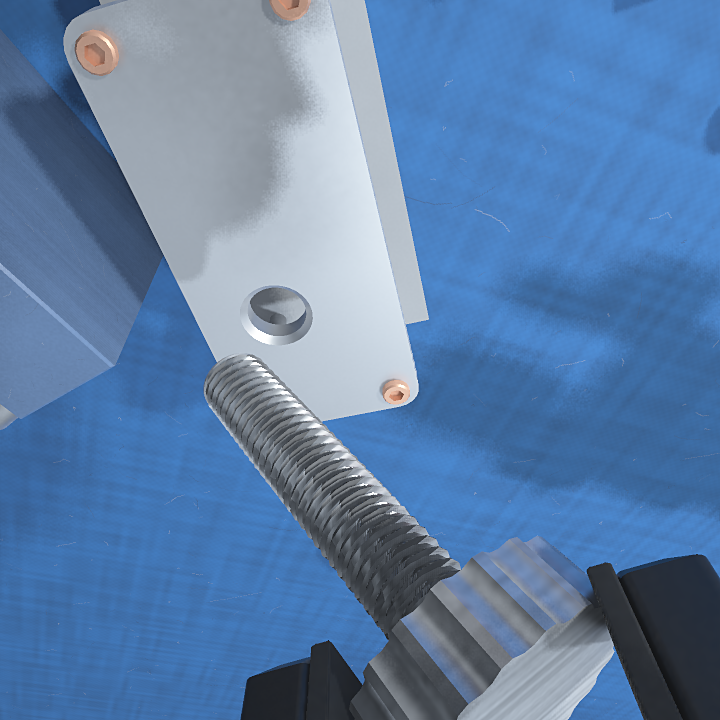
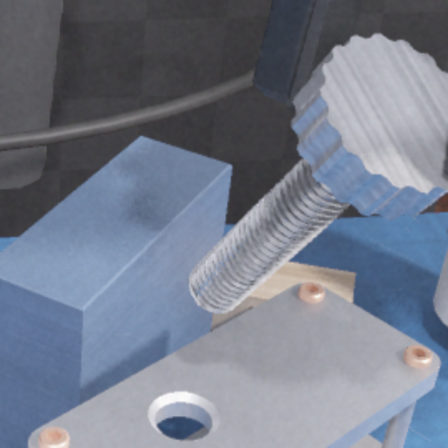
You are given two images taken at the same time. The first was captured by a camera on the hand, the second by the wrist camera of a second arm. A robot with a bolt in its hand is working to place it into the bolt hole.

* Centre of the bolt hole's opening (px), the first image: [276, 316]
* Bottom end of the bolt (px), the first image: [234, 381]
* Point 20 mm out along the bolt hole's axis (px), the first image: [268, 376]
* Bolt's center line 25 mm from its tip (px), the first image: [307, 465]
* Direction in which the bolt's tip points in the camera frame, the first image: [-0.54, -0.46, 0.70]
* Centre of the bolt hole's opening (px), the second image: [184, 416]
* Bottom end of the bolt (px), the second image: [213, 288]
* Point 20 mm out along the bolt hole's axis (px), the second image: [192, 344]
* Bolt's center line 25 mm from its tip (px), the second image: [271, 233]
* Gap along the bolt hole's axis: 29.3 mm
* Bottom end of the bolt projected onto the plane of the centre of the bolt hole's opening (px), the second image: [199, 394]
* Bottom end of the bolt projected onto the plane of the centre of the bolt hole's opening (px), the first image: [252, 289]

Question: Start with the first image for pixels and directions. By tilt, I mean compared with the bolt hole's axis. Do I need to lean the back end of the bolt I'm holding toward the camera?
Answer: No.

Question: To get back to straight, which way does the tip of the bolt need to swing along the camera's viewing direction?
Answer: Toward the camera

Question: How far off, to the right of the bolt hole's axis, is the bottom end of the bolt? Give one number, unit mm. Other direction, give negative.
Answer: -5.9

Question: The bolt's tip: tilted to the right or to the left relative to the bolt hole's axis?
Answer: Left

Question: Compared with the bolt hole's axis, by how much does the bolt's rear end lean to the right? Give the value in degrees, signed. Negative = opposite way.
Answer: +30.2

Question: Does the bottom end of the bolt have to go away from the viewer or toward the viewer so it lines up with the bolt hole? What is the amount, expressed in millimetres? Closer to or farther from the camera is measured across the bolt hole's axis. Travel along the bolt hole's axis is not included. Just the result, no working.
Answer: 5.6 mm away

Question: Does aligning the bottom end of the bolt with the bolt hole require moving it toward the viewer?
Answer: No

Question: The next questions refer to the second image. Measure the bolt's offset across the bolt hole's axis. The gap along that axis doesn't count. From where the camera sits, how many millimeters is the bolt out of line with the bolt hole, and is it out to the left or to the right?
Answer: 2.8 mm, to the right
